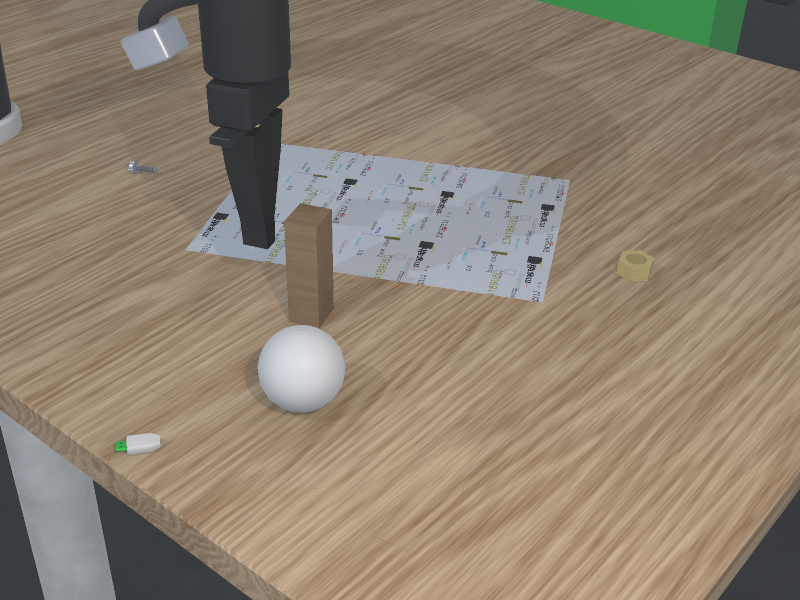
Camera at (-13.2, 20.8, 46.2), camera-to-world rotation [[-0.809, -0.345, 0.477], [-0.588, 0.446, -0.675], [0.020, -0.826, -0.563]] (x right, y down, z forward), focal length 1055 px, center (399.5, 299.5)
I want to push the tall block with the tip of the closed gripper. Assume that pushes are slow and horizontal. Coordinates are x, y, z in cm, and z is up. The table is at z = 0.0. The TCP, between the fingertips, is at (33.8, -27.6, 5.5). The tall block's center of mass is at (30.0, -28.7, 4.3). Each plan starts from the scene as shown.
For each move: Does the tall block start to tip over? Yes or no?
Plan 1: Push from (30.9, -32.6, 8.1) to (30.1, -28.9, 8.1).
Yes
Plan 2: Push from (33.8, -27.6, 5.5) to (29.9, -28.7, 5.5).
Yes
